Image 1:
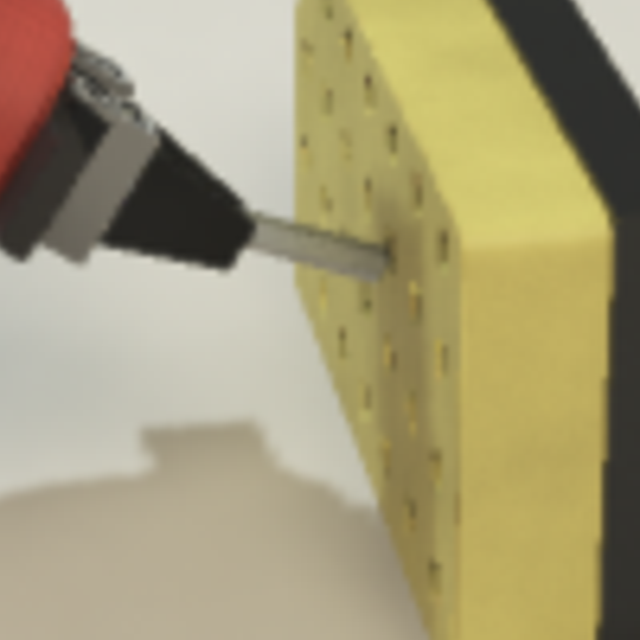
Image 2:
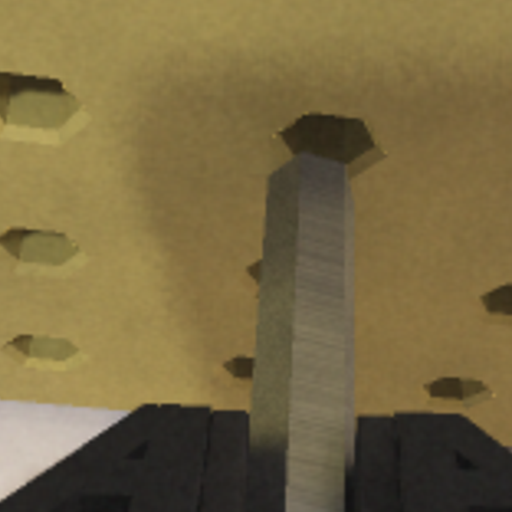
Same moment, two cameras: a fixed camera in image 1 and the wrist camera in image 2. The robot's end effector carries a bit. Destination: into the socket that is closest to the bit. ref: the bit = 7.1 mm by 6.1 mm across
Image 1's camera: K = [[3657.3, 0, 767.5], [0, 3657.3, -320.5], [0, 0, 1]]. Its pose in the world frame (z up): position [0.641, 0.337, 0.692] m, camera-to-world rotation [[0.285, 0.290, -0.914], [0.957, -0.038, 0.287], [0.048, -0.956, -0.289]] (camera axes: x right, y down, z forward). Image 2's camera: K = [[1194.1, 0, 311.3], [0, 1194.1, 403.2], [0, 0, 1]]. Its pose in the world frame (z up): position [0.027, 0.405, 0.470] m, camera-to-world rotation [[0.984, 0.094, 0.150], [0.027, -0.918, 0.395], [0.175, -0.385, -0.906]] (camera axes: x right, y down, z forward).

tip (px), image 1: [383, 265]
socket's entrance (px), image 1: [390, 249]
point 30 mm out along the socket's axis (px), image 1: [226, 263]
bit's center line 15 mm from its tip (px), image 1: [306, 245]
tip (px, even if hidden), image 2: [311, 184]
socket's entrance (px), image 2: [327, 148]
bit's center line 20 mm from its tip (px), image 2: [305, 365]
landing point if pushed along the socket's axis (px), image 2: [311, 172]
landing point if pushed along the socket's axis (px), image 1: [389, 265]
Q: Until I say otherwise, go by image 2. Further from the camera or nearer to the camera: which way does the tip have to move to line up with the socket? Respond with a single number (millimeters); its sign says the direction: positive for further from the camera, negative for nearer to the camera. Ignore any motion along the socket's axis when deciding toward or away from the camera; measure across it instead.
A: -3.3
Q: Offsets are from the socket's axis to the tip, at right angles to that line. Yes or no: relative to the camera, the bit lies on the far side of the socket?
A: Yes
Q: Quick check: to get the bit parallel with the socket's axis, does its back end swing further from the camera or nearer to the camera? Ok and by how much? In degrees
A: 19.8° further
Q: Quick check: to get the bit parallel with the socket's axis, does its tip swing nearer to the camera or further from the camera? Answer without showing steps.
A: nearer
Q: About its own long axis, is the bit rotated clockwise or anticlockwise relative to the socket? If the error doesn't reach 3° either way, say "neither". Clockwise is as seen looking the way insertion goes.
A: clockwise
